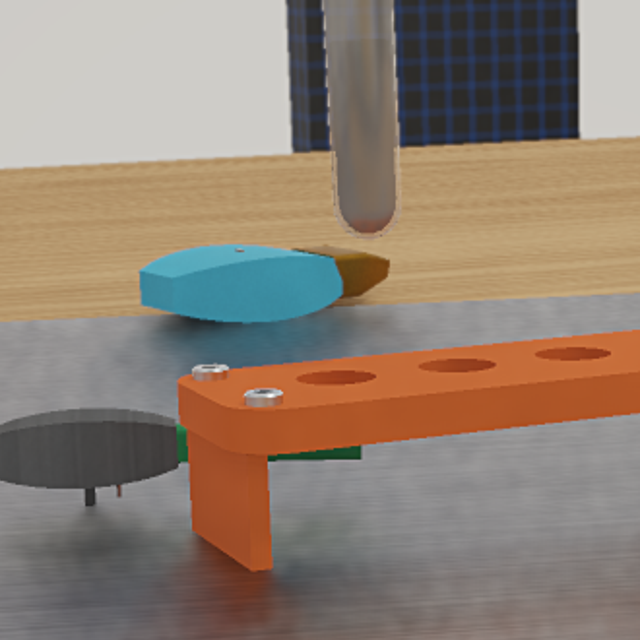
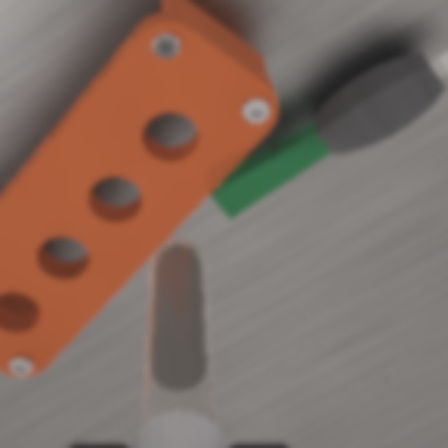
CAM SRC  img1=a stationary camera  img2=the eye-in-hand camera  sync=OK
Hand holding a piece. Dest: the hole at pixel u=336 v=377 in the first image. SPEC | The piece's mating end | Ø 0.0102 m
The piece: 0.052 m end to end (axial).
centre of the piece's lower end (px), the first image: (369, 238)
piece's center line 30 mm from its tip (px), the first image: (359, 33)
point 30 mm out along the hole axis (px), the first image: (328, 170)
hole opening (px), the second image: (170, 137)
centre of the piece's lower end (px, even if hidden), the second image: (178, 250)
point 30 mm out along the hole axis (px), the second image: (168, 227)
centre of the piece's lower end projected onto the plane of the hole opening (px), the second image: (178, 193)
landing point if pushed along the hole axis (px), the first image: (373, 361)

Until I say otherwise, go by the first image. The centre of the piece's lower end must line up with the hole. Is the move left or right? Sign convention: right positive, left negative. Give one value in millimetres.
-5.6

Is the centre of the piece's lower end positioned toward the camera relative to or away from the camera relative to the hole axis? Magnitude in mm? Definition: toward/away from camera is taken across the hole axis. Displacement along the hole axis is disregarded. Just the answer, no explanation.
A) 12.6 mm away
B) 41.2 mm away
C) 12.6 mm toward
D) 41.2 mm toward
A

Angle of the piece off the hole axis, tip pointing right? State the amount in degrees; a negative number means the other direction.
+1
